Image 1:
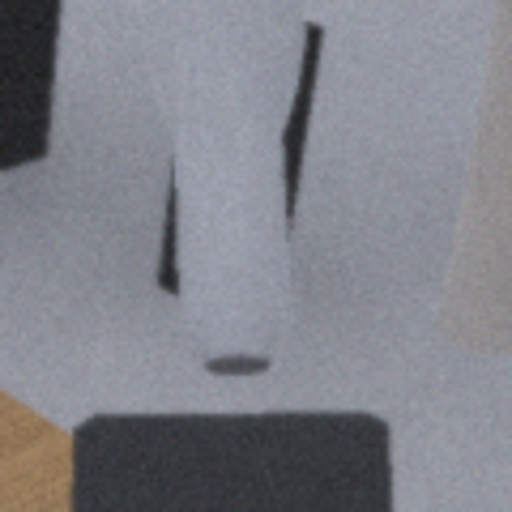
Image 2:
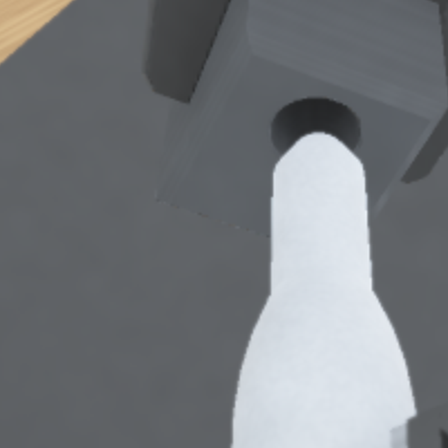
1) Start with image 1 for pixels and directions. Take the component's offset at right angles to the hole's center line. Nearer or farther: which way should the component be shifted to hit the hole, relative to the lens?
Farther

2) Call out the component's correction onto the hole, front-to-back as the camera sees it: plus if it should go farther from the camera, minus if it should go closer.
+2.3 mm

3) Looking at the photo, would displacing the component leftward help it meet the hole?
Yes

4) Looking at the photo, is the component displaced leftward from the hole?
No
